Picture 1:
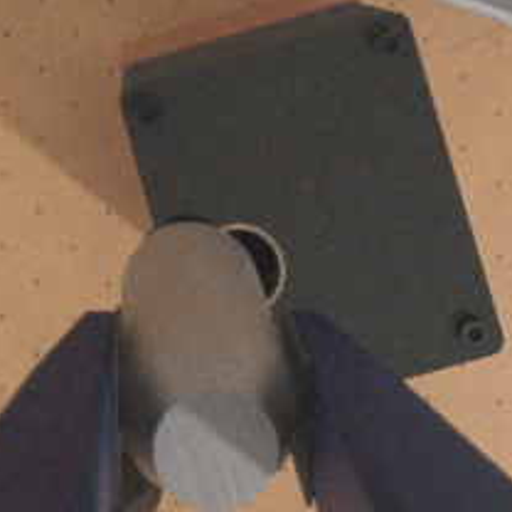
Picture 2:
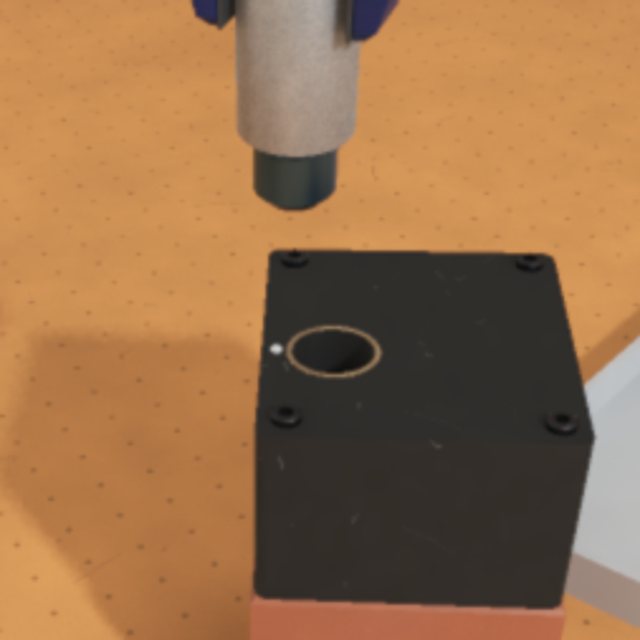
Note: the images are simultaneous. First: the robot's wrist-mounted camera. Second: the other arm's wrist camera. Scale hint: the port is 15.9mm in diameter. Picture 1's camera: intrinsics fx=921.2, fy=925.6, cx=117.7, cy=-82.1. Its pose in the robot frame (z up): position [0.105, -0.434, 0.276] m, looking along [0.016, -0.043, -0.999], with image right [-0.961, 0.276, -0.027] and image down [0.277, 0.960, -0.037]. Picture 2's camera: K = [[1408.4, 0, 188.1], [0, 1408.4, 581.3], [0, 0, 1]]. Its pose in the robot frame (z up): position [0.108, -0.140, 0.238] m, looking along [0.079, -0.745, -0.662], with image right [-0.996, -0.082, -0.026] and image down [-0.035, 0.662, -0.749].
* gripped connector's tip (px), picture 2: x=294, y=196
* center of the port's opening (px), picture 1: x=239, y=270
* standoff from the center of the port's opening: 24.7 mm
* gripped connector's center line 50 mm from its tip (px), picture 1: x=212, y=432
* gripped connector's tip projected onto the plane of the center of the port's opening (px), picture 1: x=178, y=212

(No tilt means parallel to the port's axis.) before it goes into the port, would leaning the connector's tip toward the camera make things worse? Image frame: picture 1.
yes

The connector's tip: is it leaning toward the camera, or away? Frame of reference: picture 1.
toward

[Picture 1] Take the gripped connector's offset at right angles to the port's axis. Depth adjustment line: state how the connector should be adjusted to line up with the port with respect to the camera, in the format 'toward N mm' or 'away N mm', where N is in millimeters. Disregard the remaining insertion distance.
away 13.3 mm

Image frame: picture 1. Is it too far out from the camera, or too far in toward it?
Too far in toward the camera, 13.3 mm.
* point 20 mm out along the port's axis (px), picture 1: x=251, y=310
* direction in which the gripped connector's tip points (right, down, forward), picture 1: [0.01, -0.04, 1.00]
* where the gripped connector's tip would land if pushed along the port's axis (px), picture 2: x=291, y=312
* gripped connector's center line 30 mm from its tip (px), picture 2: x=297, y=38
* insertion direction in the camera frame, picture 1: [0.03, 0.04, 1.00]
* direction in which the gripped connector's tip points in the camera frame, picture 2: [0.03, 0.69, 0.72]
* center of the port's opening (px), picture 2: x=333, y=351

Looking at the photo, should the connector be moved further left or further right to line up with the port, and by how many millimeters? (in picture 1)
Further right, 9.1 mm

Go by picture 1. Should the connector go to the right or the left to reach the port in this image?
The right
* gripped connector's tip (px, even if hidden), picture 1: x=183, y=254

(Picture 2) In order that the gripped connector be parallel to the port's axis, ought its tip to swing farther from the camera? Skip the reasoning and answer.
no

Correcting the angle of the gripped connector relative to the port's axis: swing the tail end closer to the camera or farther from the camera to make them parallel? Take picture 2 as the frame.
farther
